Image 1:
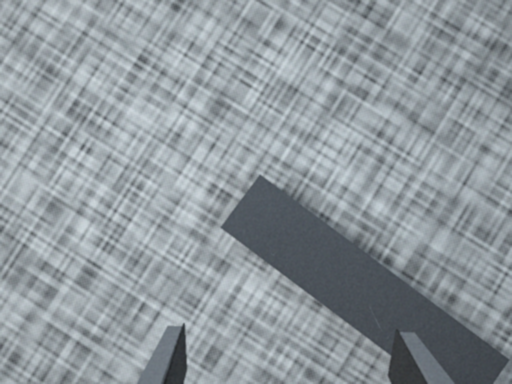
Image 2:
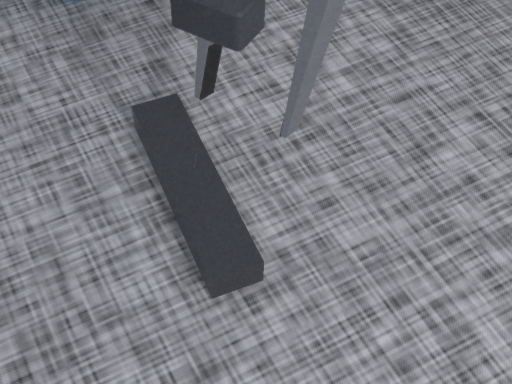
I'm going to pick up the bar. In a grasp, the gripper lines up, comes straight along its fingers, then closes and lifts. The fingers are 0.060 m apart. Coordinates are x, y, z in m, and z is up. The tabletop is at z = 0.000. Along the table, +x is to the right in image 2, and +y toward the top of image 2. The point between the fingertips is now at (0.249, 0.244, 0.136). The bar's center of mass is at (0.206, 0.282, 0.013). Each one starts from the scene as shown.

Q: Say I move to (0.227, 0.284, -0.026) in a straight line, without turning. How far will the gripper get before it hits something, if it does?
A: About 0.112 m

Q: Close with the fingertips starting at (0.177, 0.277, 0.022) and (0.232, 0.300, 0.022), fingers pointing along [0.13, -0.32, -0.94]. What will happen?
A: It's held firmly, and lifts cleanly.

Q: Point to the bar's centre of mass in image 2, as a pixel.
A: (193, 187)

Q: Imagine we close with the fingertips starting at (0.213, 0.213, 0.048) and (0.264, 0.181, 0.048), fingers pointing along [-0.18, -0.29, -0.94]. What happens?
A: The fingers miss it, and close on air.

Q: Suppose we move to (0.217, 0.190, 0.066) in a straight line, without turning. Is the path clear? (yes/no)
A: yes

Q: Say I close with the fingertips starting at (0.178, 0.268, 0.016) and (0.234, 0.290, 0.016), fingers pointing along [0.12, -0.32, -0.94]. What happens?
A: It's held firmly, and lifts cleanly.

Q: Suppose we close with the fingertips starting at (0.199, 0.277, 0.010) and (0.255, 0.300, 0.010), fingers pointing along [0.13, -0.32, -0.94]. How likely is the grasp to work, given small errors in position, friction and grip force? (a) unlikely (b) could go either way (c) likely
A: a

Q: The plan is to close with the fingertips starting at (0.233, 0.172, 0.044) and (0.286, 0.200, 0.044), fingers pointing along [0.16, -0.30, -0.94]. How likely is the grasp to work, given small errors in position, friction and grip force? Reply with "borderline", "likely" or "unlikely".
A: unlikely

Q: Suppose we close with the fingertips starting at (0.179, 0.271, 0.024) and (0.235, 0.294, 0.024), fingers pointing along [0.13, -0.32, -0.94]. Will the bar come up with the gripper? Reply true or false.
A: true

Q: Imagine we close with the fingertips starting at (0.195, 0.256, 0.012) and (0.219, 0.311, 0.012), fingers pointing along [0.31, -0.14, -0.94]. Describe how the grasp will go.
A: A finger hits the bar on the way in.
